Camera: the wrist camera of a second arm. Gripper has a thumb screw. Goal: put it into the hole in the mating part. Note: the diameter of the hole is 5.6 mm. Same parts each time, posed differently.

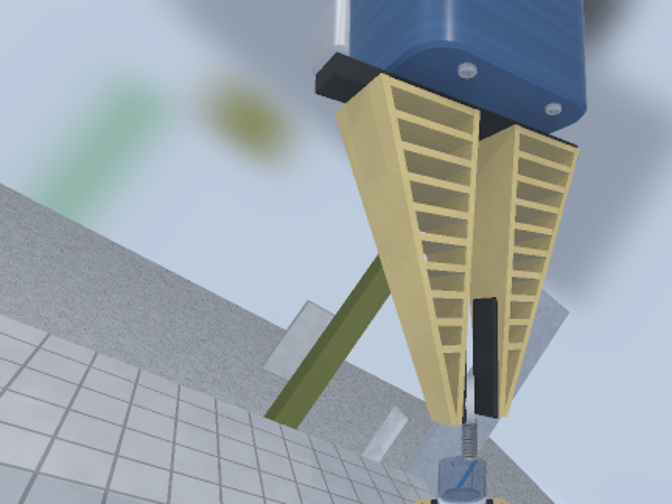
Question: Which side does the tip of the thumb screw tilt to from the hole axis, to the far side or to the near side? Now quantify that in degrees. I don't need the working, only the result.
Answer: 0°
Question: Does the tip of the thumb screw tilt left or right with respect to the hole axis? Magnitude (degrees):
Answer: 0°
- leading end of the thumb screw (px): [469, 458]
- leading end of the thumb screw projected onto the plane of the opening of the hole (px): [469, 461]

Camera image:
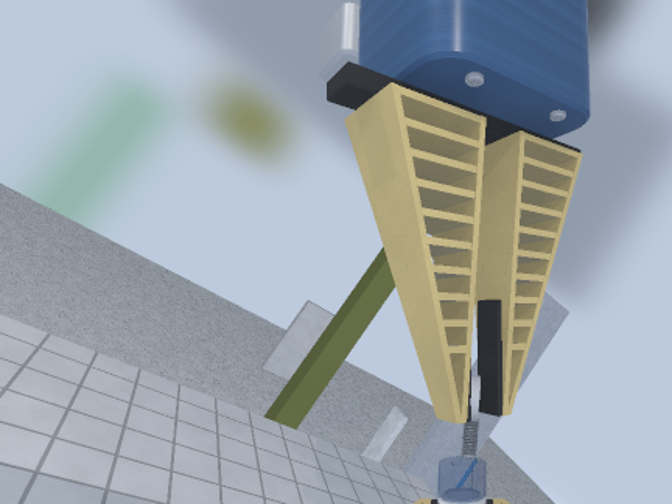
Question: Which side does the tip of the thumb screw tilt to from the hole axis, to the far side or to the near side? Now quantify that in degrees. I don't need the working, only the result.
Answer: 4° to the near side
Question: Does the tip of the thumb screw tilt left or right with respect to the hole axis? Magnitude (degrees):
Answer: 6° left
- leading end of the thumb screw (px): [468, 455]
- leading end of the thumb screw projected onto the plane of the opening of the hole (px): [468, 458]

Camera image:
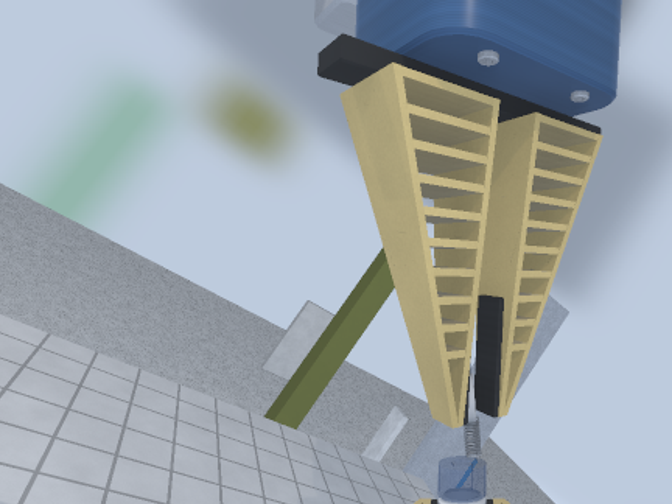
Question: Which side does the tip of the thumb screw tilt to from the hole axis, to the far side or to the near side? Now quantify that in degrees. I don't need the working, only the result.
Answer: 3° to the far side
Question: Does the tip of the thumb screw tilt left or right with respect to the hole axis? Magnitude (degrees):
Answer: 4° right
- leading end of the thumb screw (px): [473, 454]
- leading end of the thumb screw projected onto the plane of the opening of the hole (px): [473, 460]

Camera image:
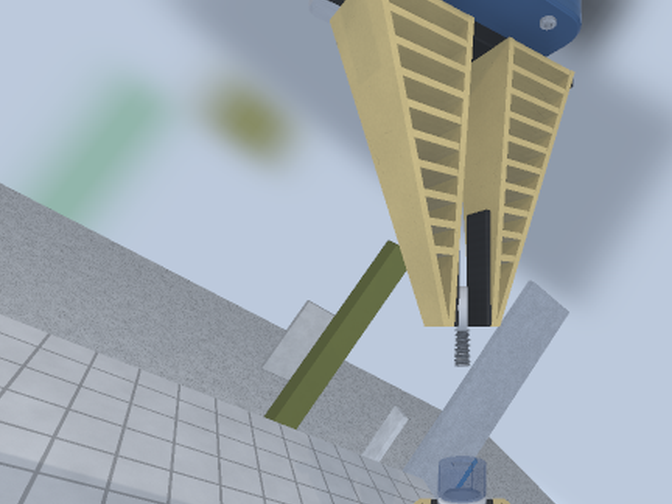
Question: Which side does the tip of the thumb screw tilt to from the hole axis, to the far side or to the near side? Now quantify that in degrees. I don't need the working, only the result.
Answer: 0°
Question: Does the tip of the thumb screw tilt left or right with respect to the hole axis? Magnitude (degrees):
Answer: 0°
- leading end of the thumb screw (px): [462, 366]
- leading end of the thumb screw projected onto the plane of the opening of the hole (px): [462, 462]

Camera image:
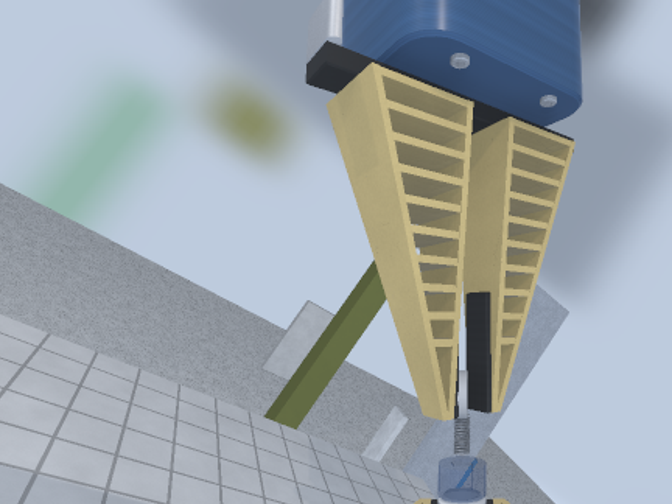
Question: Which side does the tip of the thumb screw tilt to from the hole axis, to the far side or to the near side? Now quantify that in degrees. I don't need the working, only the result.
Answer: 0°
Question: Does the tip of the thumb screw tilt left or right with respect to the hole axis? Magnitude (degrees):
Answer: 0°
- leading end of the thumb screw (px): [461, 453]
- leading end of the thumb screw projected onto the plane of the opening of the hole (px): [461, 462]

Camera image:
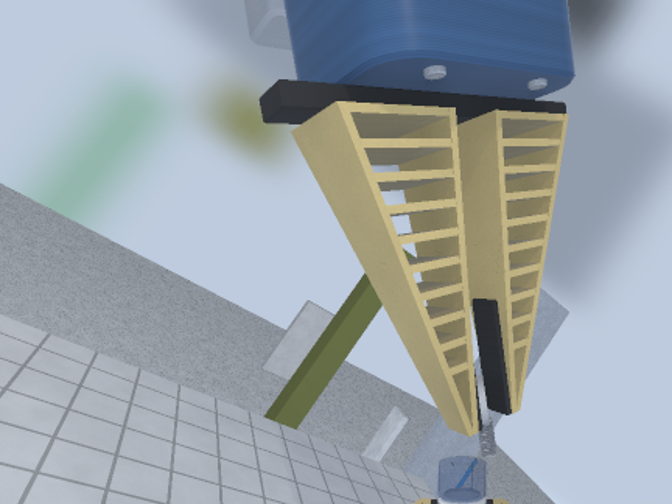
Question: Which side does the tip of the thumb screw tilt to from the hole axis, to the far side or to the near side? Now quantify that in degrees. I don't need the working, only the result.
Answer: 9° to the far side
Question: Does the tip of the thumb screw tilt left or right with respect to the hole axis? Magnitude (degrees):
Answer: 8° right
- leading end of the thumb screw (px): [489, 454]
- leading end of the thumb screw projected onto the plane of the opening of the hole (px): [489, 456]

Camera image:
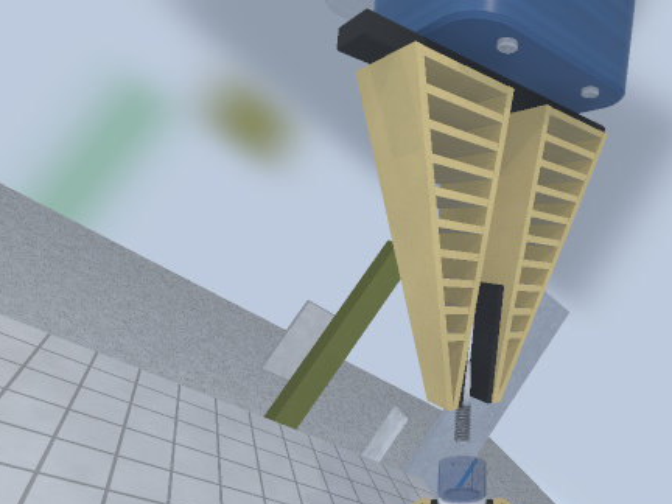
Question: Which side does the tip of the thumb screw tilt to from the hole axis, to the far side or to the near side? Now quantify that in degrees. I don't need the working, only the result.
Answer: 3° to the near side
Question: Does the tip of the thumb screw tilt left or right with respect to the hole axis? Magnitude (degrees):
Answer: 2° left
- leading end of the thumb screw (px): [462, 441]
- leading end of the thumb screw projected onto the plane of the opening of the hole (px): [461, 460]

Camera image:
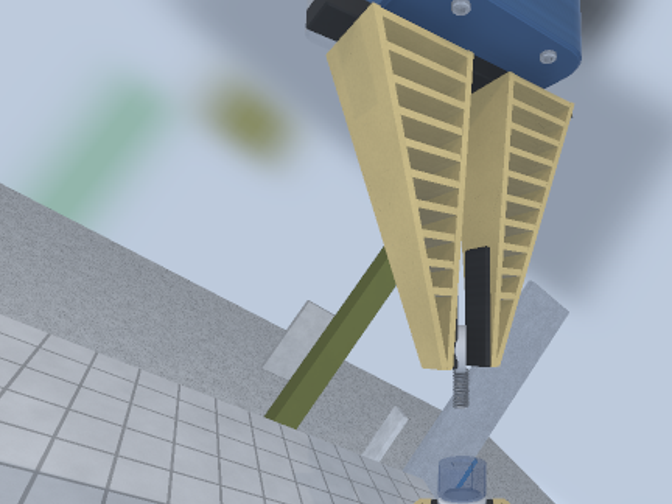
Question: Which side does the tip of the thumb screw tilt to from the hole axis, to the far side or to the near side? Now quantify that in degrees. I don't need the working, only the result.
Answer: 4° to the far side
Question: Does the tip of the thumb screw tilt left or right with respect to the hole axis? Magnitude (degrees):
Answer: 0°
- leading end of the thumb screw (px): [460, 407]
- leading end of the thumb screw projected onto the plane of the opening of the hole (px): [460, 464]
